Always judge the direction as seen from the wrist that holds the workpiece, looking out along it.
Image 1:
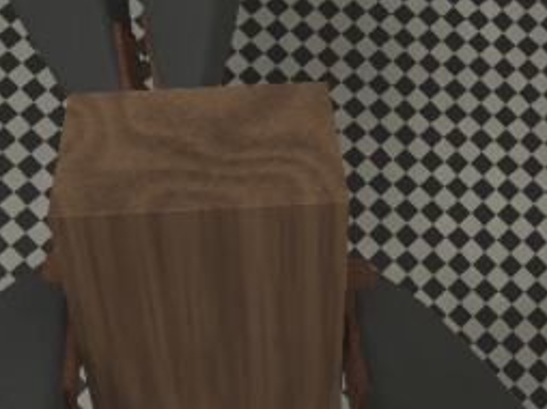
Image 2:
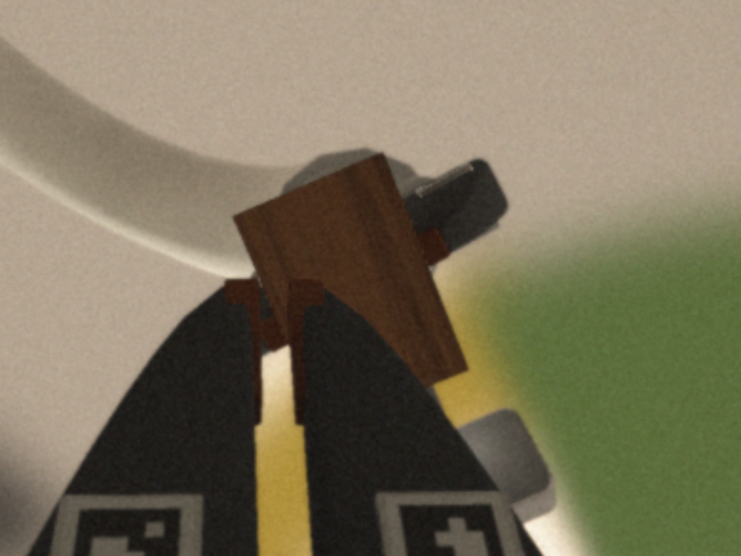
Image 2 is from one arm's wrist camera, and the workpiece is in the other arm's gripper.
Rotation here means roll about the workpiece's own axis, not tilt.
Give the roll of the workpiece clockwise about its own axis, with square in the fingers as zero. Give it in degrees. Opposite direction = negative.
-7
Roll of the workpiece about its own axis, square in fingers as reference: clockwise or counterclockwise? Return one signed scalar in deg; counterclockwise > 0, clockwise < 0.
7
